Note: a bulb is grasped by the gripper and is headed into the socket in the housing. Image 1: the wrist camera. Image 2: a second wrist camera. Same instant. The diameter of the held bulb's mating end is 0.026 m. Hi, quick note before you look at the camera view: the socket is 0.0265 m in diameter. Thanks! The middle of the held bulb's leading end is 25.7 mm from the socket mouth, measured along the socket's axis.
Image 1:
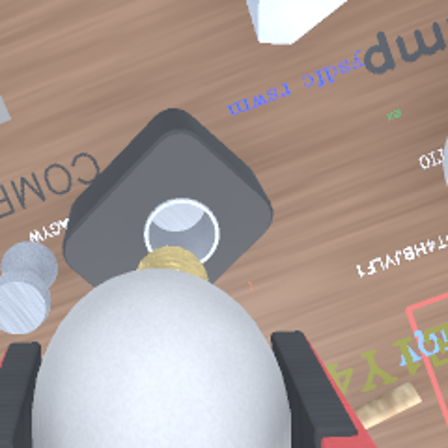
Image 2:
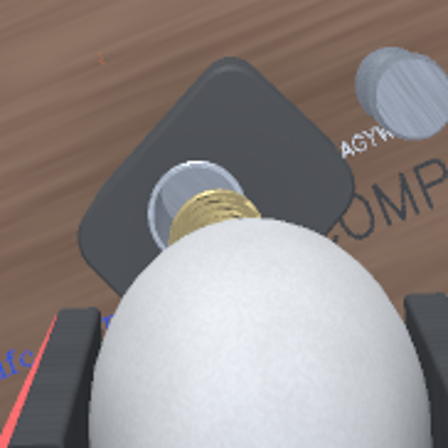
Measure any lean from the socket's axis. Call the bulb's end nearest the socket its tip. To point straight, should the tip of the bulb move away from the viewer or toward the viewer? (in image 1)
toward
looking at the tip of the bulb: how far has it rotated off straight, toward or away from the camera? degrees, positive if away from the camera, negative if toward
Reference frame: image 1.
+9°
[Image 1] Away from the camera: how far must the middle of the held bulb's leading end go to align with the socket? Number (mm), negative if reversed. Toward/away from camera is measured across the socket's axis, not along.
-1.5
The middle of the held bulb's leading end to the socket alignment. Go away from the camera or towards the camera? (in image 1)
Towards
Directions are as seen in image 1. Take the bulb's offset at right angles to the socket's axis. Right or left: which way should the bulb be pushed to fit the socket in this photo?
It should be pushed to the right.
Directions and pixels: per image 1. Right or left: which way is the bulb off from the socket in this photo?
It's off to the left.
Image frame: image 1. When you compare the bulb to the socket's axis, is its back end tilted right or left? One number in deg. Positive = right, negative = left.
-6
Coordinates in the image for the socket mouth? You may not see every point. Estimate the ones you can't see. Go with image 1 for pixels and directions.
(181, 234)
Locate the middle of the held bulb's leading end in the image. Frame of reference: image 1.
(172, 281)
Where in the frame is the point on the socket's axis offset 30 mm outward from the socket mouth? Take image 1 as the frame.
(190, 282)
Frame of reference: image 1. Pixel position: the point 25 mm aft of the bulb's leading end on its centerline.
(167, 322)
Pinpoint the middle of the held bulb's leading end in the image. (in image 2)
(216, 235)
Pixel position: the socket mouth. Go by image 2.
(197, 214)
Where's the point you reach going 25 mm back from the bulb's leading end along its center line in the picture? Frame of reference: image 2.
(230, 290)
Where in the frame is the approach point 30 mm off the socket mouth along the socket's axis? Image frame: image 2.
(193, 252)
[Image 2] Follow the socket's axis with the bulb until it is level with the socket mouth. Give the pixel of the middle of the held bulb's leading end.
(217, 205)
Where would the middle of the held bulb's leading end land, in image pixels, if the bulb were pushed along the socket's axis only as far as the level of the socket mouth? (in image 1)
(166, 240)
